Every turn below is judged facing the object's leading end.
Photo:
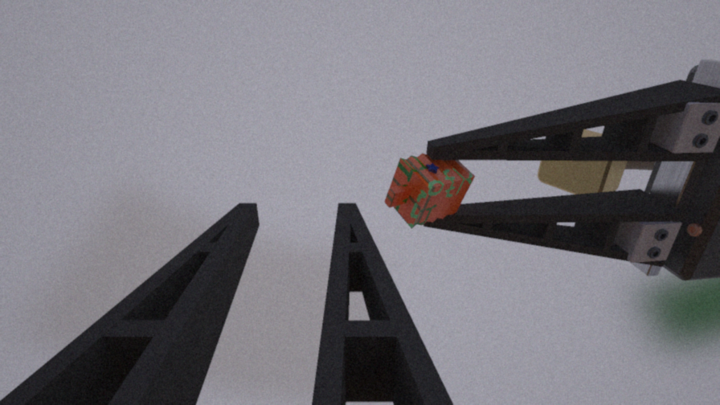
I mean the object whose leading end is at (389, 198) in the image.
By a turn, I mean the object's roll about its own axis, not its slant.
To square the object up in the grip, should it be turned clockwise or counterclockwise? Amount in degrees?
19° counterclockwise
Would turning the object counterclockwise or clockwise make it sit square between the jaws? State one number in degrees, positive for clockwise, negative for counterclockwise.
-19
